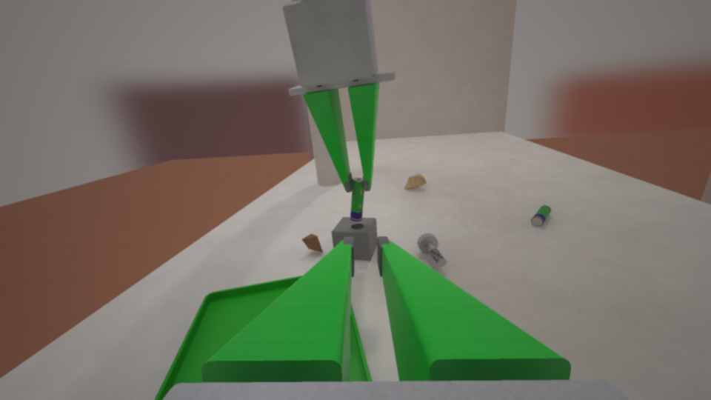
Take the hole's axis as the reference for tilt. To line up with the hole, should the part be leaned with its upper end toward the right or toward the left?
Its upper end should be leaned toward the left.
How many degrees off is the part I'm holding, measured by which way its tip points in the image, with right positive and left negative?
-9°
